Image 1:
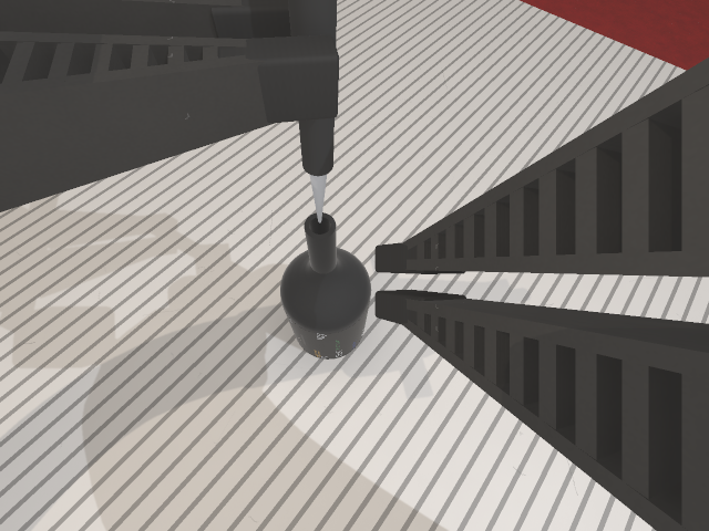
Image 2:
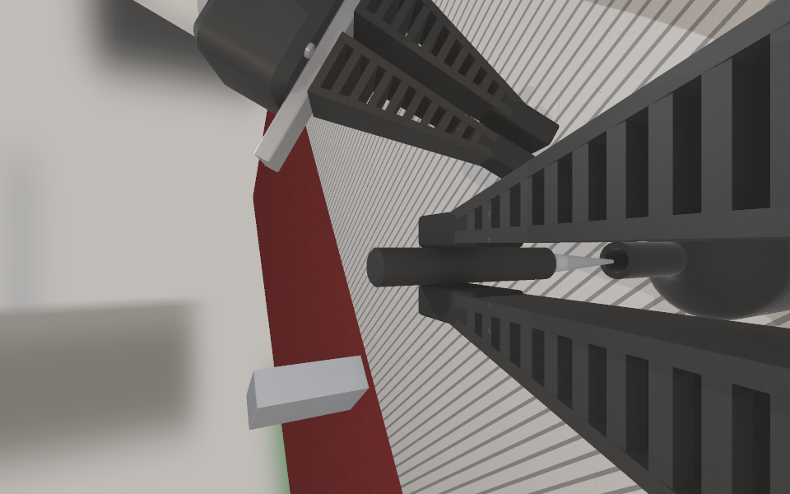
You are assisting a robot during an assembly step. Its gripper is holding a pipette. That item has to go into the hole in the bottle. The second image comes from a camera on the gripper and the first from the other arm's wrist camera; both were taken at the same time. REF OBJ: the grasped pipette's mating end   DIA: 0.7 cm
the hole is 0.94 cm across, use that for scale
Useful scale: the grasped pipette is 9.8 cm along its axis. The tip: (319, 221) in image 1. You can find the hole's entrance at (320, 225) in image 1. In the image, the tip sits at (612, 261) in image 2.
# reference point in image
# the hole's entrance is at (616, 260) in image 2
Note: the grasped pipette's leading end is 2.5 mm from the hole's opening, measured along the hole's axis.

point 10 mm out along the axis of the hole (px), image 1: (318, 212)
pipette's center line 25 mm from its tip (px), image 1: (318, 183)
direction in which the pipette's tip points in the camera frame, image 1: [-0.07, 0.46, 0.88]
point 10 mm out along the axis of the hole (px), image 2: (599, 260)
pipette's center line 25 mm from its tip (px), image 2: (564, 262)
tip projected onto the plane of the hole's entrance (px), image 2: (616, 261)
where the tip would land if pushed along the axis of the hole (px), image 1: (320, 224)
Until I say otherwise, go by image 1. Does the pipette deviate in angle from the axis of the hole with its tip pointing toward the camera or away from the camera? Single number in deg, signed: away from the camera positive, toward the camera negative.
-0.2
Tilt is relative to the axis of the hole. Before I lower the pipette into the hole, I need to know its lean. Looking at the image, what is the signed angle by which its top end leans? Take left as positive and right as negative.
-2.0°
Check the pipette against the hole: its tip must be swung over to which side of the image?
Right
